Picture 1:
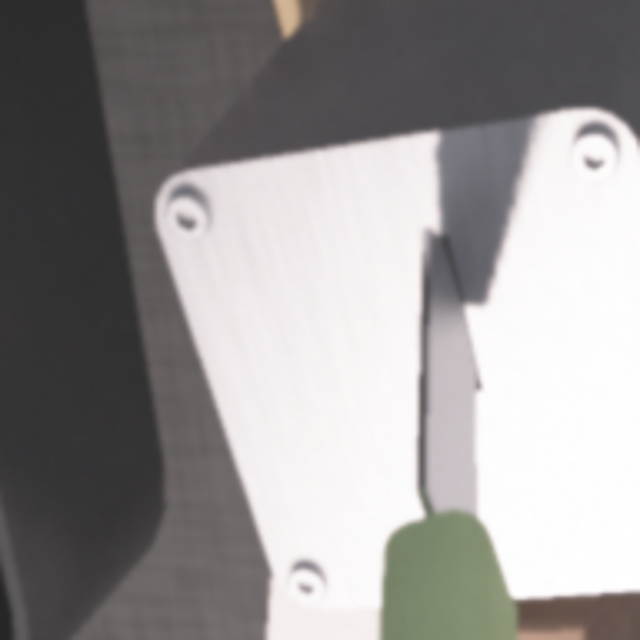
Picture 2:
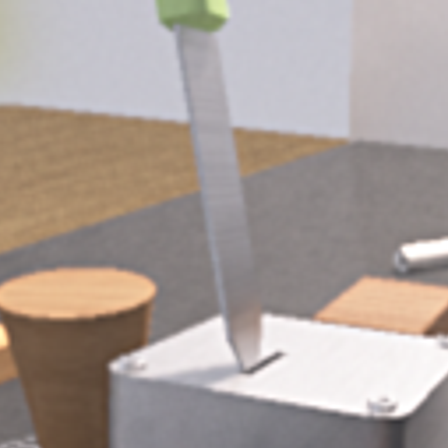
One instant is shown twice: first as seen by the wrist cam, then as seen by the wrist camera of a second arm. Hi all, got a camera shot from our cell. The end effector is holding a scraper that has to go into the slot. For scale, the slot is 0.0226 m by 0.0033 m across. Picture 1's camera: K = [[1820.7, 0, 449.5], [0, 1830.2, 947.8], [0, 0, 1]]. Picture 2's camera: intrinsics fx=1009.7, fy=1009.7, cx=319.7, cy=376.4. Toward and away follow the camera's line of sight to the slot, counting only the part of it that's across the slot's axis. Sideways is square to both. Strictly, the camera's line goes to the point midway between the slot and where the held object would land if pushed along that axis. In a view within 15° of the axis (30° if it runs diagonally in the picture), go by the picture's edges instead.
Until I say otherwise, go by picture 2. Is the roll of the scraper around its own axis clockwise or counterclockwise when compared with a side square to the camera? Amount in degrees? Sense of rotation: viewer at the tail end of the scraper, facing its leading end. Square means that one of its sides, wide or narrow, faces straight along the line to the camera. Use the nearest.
Clockwise, 22°
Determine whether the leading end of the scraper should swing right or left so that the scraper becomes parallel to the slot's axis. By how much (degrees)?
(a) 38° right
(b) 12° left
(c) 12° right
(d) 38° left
b
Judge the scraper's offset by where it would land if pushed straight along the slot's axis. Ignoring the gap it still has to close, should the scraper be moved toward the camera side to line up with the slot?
No
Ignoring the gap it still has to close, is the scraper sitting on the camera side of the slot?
Yes
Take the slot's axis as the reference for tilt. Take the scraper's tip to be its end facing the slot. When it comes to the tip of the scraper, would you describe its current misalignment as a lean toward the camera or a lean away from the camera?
Toward
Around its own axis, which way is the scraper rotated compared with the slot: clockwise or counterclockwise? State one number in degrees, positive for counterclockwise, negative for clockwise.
4
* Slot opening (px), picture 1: (455, 316)
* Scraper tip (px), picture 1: (450, 274)
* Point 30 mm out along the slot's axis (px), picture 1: (401, 425)
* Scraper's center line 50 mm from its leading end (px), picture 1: (450, 462)
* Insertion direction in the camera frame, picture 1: [0.23, -0.69, 0.68]
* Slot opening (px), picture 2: (264, 362)
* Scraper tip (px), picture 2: (251, 367)
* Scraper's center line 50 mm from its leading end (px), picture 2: (214, 140)
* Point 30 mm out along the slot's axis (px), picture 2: (270, 232)
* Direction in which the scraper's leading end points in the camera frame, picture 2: [0.15, 0.97, 0.17]
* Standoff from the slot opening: 0.4 mm
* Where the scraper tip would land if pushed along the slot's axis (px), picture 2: (251, 368)
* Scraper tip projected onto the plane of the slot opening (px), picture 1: (450, 273)
